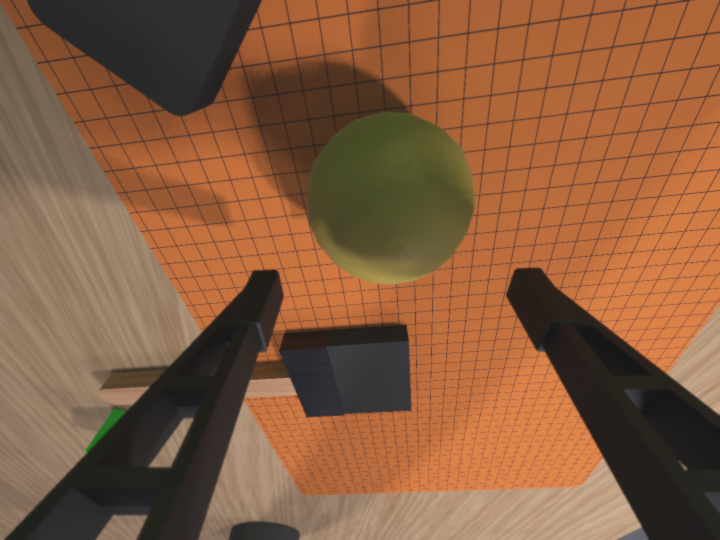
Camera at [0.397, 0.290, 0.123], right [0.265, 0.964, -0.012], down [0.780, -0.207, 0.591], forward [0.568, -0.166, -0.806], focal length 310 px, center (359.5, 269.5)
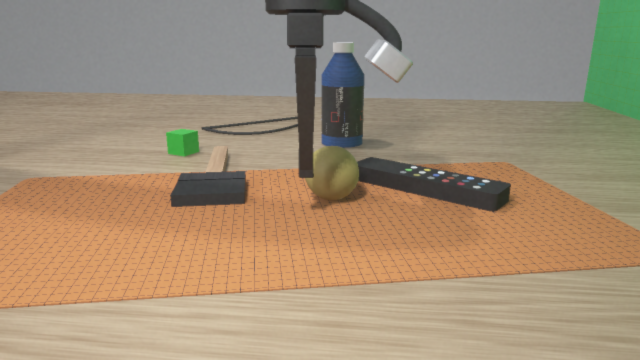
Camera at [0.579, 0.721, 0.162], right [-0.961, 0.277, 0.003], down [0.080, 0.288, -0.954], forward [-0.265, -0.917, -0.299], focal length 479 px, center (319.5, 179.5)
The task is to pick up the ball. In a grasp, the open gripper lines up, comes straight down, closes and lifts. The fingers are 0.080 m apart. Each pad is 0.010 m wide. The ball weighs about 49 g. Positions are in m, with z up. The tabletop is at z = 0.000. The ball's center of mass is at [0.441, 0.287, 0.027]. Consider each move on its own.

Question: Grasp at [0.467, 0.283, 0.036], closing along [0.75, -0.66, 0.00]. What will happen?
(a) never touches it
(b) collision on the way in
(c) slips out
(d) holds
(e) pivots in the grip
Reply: b

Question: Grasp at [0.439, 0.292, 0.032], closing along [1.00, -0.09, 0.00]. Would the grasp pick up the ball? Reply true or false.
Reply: true

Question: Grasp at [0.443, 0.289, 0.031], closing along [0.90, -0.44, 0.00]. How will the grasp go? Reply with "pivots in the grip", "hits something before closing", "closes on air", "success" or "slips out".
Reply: success

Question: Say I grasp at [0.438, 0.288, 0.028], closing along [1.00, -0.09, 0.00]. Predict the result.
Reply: It's held firmly, and lifts cleanly.
